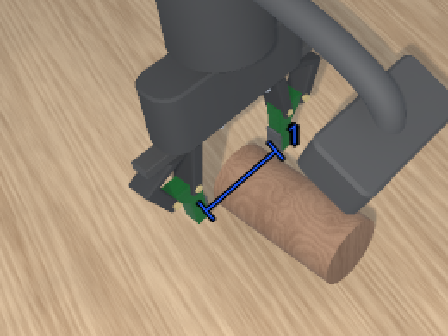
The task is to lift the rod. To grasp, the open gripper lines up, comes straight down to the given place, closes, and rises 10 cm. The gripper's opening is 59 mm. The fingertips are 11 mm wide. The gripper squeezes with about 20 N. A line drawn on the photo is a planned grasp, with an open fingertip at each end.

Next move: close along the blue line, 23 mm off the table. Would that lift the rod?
Yes.
